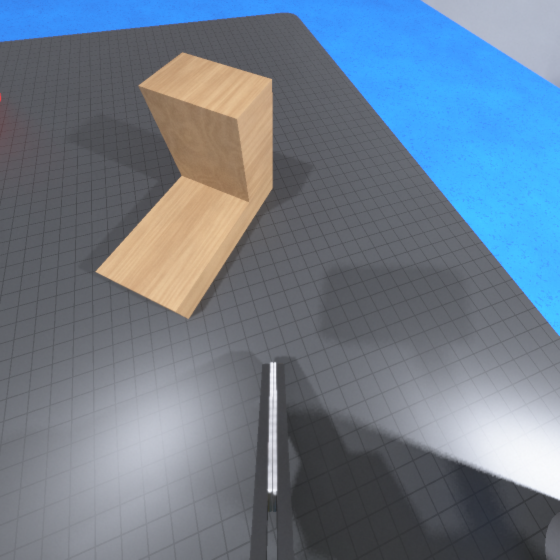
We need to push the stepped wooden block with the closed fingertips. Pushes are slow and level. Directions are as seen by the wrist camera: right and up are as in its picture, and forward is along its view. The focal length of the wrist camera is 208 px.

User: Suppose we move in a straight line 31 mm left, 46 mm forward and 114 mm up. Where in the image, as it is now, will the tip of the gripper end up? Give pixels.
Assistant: (229, 174)

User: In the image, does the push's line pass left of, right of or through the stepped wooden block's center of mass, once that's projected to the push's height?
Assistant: Right of it

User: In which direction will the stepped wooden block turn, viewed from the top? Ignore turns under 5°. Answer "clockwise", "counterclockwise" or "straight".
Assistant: counterclockwise

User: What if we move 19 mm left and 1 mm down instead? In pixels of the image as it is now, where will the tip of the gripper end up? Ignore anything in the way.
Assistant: (232, 376)

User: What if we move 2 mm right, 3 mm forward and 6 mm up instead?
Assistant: (277, 358)
